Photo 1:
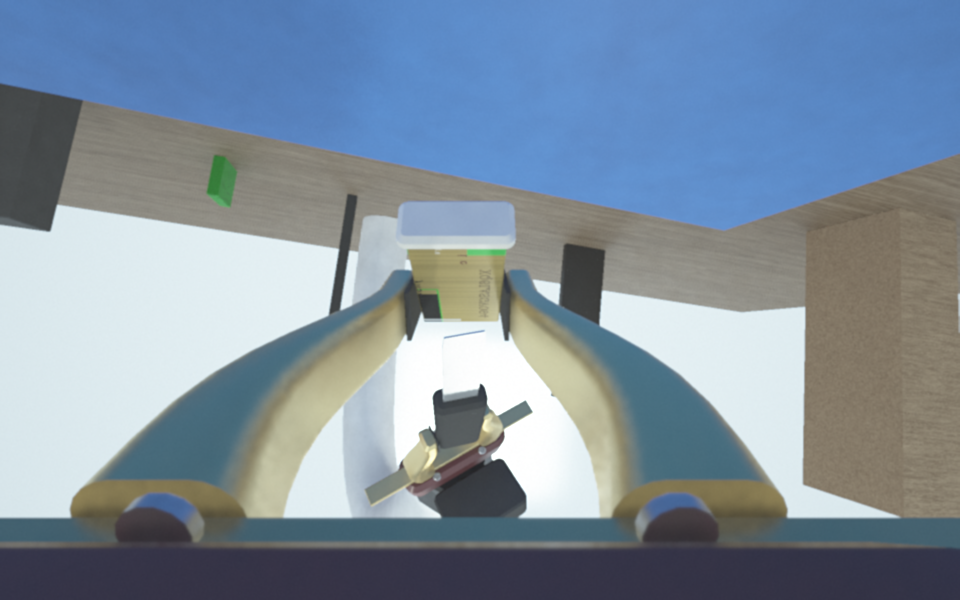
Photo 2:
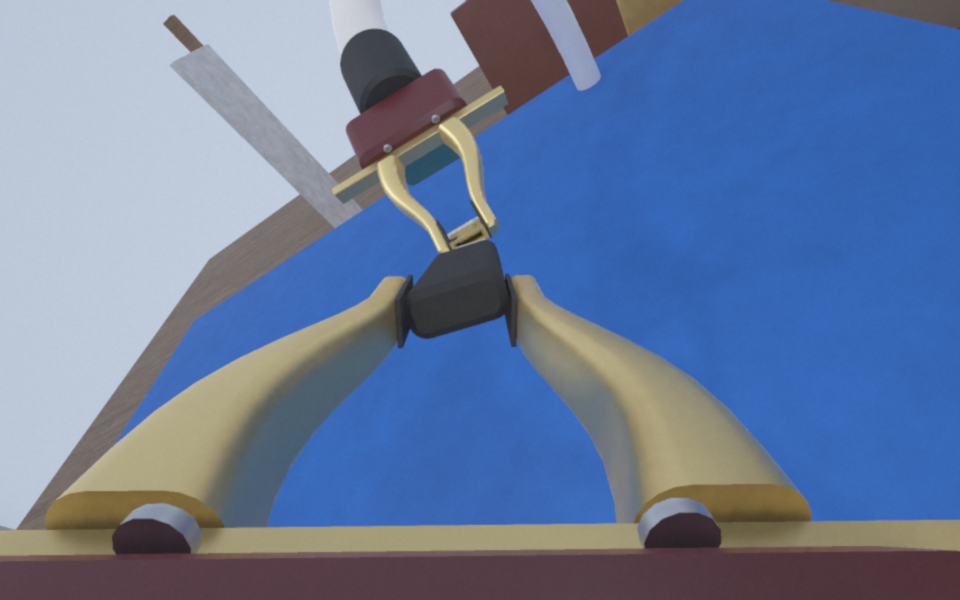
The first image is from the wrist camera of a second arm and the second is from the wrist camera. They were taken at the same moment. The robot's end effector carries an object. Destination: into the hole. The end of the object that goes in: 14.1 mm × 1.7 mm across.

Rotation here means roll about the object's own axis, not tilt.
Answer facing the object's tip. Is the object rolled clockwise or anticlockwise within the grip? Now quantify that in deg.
17° clockwise
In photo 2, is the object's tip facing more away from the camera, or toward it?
away
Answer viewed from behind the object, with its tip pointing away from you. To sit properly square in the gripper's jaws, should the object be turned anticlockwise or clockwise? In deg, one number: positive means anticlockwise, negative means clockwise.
-17
